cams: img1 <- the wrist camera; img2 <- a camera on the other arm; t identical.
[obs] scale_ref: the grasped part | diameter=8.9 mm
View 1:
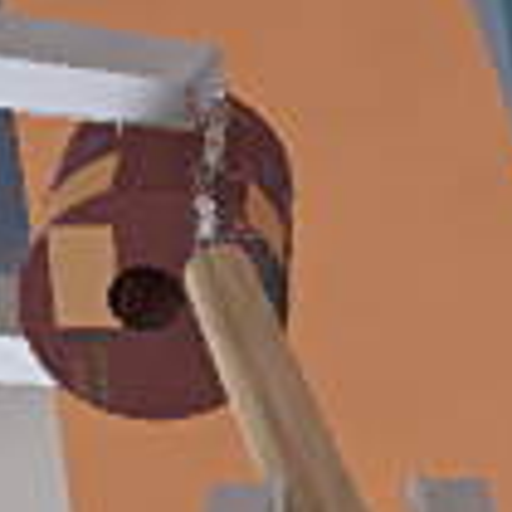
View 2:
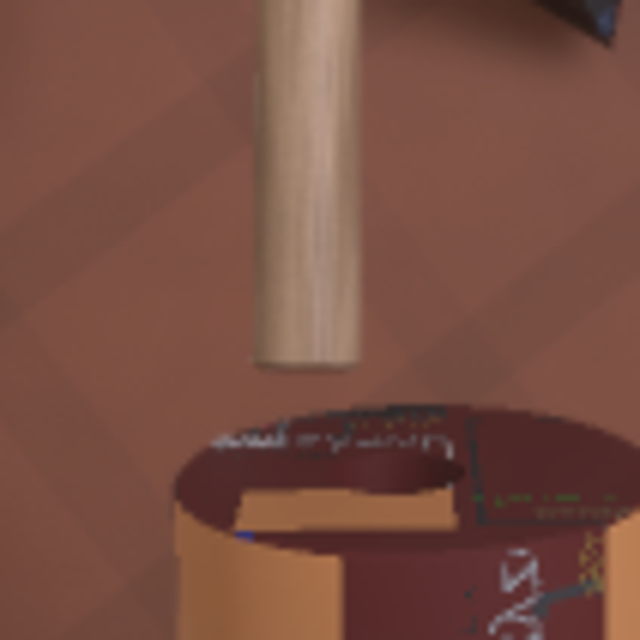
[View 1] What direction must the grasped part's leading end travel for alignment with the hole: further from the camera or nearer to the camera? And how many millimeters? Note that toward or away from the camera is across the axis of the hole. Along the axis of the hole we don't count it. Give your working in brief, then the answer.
View 1: tip at [217, 271], hole at [145, 299]
View 2: tip at [305, 370], hole at [396, 473]
Let g be the gap along the axis, d the offset away from view 1's camera, and s the offset to the right in view 1
s ≈ 8.9 mm
In view 1 it looks -5.2 mm out along the axis: 0.54 g + 0.84 d - 0.03 s = -5.2
In view 2 it looks 8.4 mm out along the axis: 0.95 g - 0.06 d + 0.29 s = 8.4
Solving: g = 5.5 mm, d = -9.4 mm
=> 9.4 mm further
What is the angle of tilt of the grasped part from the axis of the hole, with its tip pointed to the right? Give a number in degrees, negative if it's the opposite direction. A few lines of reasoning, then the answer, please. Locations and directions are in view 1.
Tip at [217, 271]
30 mm back along its center line: [274, 405]
If it were straight, that would be at [199, 409]
The difference has a component of 73.1 px to the right
At about 8.78 px/mm, that's 73.1 / 8.78 = 8.3 mm
Its rear end leans asin(8.3 / 30) = 16° that way, so its tip points to the left
=> -16
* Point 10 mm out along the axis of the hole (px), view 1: [137, 340]
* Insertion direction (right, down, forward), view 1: [-0.01, -0.35, 0.94]
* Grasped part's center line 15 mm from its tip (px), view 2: [306, 190]
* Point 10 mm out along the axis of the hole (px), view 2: [393, 345]
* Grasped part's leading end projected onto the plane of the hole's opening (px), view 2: [307, 435]
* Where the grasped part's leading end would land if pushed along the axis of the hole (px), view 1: [220, 250]
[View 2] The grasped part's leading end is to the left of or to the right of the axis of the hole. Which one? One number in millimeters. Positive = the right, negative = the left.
-7.0
